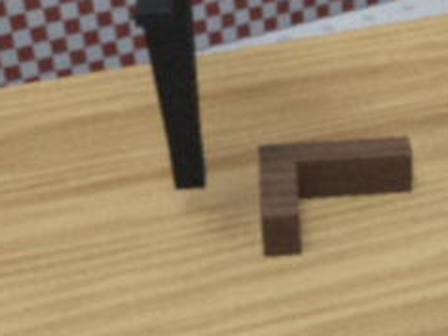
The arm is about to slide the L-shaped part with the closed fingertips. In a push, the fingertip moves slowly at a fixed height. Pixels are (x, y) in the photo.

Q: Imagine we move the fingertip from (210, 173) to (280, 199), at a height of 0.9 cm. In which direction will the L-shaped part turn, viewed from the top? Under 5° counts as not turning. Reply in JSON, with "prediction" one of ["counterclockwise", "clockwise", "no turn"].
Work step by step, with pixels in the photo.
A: In the photo, it goes mostly right.
The center of mass is at (315, 183).
The push's line passes below the center of mass.
Pushing right, below the center of mass, turns it counterclockwise.
Answer: {"prediction": "counterclockwise"}
